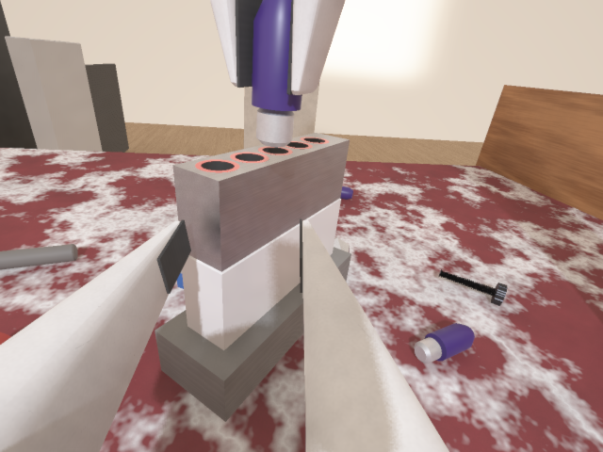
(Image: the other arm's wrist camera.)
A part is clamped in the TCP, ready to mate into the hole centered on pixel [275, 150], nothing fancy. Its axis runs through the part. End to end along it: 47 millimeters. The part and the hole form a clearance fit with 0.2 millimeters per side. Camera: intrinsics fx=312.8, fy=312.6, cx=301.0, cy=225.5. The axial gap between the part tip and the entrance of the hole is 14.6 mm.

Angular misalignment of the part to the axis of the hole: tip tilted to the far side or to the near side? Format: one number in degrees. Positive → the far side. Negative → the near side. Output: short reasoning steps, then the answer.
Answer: If it were straight, the part would be seen about 77° from end-on
It's seen about 76° from end-on
Its tail end leans 77 - 76 = 1° to the near side, so its tip points to the far side
So: 1
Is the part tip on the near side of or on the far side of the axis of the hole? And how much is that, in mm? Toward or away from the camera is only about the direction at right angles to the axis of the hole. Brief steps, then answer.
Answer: Tip at (274, 143), hole at (275, 150)
Gap along the axis ≈ 14.6 mm
Pushed straight in, it lands at (272, 179)
Its miss has a component of 28.0 px to the near side
Scale that way ≈ 0.59 px/mm
Offset = 28.0 / 0.59 = 47.5 mm
So: 47.5 mm to the near side
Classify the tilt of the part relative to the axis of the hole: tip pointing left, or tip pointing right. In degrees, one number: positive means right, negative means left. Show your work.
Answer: Tip at (274, 143)
30 mm back along its center line: (279, 58)
If it were straight, that would be at (278, 58)
The difference has a component of 1.1 px right
At about 2.87 px/mm, that's 1.1 / 2.87 = 0.4 mm
Its tail end leans asin(0.4 / 30) = 1° that way, so its tip points left
So: -1
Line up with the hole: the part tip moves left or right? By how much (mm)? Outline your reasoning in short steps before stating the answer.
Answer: Tip at (274, 143), hole at (275, 150)
Gap along the axis ≈ 14.6 mm
Pushed straight in, it lands at (272, 179)
Its miss has a component of 1.7 px left
Scale that way ≈ 2.07 px/mm
Offset = 1.7 / 2.07 = 0.8 mm
So: 0.8 mm right
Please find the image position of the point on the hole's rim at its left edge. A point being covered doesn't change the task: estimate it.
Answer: (262, 149)
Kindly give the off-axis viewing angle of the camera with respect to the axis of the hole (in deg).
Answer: 76
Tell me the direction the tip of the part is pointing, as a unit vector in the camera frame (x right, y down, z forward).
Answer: [-0.10, 0.87, 0.48]
